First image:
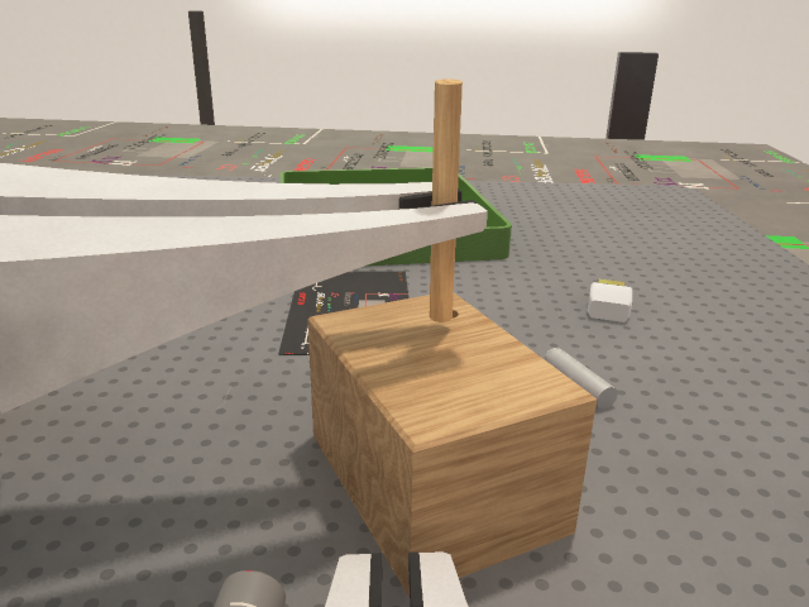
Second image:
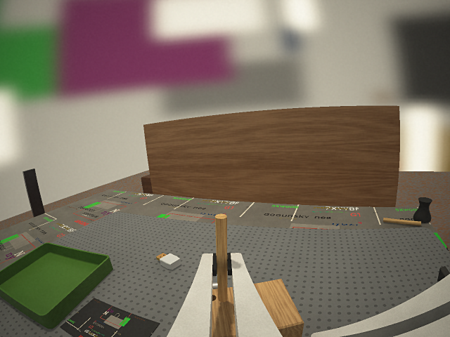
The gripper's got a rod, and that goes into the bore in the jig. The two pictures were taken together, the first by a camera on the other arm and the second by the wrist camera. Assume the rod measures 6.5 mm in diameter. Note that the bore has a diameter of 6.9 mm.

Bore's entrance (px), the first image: (446,313)
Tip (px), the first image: (440,316)
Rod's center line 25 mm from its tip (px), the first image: (443,234)
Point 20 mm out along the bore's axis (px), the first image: (450,250)
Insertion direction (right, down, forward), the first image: [-0.02, 0.91, 0.42]
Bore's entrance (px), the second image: (211,297)
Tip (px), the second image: (222,298)
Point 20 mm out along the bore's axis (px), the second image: (207,276)
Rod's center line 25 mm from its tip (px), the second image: (222,271)
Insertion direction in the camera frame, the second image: [0.09, 0.98, 0.19]
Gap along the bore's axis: 4 mm
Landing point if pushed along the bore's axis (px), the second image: (223,302)
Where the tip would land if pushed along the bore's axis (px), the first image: (440,328)

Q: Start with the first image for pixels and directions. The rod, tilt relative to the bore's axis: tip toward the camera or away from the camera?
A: Away

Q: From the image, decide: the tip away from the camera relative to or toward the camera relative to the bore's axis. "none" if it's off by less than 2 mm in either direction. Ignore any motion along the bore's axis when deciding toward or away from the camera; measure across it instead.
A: Toward

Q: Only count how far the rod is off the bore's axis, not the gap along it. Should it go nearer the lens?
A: No

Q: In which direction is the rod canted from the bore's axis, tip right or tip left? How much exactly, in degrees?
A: 1° right

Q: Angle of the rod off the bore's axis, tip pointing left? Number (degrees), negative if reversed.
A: -1
